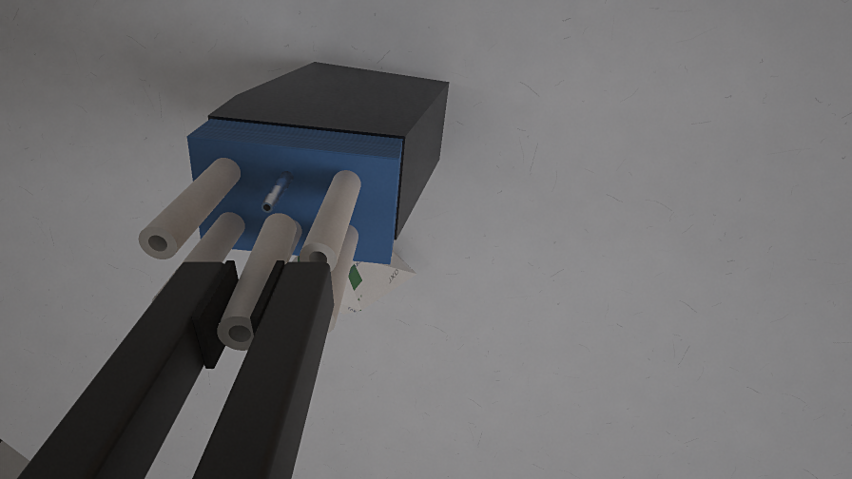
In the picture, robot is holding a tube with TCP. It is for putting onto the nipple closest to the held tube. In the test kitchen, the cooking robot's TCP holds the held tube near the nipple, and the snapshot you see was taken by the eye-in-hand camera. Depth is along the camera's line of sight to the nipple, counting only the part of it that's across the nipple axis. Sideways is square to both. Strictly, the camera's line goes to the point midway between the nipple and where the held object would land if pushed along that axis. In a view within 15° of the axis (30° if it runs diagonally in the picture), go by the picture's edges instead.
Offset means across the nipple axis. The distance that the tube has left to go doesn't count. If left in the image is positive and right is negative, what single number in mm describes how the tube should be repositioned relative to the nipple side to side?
+6.6 mm
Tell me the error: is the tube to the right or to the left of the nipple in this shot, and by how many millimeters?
To the right, 6.6 millimeters
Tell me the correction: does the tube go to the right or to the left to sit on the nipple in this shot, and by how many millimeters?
To the left, 6.6 millimeters
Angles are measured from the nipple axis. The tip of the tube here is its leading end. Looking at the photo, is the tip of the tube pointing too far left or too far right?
It's pointing too far left.
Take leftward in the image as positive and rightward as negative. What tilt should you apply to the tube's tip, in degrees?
-4°
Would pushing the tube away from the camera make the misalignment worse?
Yes
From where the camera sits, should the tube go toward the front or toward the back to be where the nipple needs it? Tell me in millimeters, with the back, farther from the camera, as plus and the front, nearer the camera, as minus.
-2.8 mm
